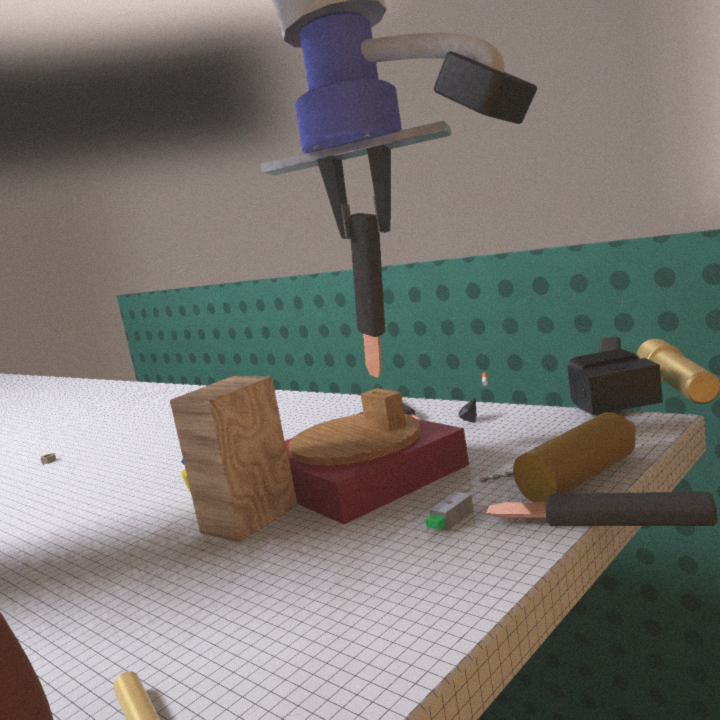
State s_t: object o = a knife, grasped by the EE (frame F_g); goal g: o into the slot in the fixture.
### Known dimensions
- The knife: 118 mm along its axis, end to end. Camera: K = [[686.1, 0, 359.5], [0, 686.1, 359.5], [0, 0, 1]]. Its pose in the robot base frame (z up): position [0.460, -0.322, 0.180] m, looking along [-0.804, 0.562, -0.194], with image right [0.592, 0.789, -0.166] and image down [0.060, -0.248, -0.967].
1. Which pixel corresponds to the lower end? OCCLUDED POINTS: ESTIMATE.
(374, 376)
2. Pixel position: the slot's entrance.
(380, 393)
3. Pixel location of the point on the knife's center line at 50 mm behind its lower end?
(370, 311)
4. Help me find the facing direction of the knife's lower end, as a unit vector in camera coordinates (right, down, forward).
[0.07, 0.92, 0.38]
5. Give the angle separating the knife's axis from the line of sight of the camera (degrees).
66°
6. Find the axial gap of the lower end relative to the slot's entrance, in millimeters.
11 mm
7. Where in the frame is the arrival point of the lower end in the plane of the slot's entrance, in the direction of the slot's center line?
(376, 389)
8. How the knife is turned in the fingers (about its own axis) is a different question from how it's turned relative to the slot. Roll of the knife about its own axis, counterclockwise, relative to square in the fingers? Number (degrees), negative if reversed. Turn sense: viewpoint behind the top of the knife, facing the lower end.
-32
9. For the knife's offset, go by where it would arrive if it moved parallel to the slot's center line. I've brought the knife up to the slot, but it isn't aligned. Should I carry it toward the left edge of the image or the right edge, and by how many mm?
The right edge, 2 mm
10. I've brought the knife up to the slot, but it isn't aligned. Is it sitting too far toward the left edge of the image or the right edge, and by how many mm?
The left edge, 2 mm
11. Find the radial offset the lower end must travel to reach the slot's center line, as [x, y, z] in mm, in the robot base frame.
[10.2, -4.7, 0.0]
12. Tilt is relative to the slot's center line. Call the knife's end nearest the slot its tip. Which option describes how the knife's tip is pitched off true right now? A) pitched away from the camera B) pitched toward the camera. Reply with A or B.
A
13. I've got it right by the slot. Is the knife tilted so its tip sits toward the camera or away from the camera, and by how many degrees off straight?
Tip away from the camera, 11°
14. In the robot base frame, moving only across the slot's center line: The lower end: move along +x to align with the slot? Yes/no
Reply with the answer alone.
yes
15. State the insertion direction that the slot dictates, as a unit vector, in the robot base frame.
[0.00, 0.00, -1.00]
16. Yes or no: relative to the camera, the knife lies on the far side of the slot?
Yes
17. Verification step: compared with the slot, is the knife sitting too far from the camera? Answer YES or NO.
YES
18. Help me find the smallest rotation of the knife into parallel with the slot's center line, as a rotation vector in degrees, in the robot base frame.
[-2, -12, 0]
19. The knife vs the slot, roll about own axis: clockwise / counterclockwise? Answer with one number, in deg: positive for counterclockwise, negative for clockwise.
4
